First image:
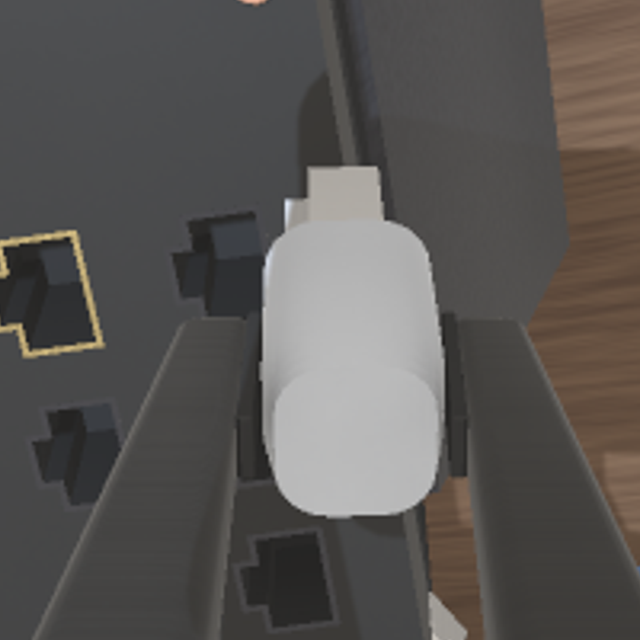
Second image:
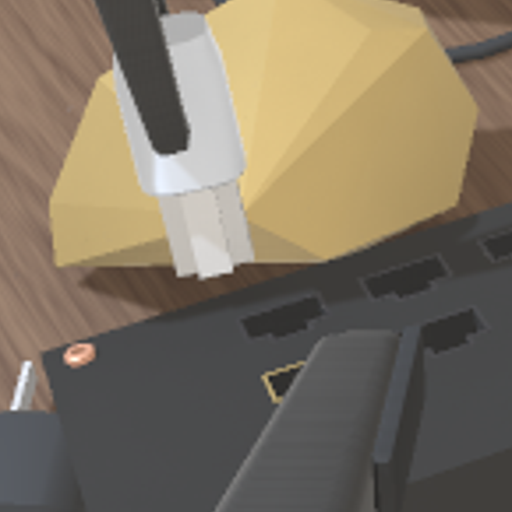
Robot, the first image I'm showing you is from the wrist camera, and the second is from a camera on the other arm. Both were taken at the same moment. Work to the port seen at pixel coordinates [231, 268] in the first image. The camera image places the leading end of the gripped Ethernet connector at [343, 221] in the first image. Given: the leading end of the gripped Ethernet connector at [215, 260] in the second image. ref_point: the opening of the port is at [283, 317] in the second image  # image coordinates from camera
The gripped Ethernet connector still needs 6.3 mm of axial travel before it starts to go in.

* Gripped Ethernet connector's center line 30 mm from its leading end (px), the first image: [352, 387]
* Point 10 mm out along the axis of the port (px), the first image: [226, 314]
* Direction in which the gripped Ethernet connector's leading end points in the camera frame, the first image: [-0.03, -0.43, 0.90]
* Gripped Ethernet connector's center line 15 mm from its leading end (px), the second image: [194, 173]
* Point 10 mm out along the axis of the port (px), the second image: [268, 260]
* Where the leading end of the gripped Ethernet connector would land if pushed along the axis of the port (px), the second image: [225, 295]
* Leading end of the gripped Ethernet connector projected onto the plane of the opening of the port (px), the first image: [342, 194]
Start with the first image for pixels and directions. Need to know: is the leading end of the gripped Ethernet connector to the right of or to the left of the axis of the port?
Right
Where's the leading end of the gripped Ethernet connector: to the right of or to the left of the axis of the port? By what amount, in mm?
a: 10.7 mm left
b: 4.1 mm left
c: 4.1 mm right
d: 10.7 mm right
d
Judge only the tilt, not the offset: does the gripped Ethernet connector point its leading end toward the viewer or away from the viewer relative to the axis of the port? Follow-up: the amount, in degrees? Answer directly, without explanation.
Toward, 2°
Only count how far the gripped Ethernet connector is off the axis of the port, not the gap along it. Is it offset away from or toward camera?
Toward
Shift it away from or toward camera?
Away
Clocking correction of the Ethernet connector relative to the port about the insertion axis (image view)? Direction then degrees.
CCW 9 deg
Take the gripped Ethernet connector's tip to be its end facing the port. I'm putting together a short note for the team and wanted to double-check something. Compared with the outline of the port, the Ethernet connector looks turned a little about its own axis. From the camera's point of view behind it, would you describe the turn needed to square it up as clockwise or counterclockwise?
Counterclockwise
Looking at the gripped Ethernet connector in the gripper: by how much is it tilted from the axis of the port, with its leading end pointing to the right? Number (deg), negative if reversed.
-1
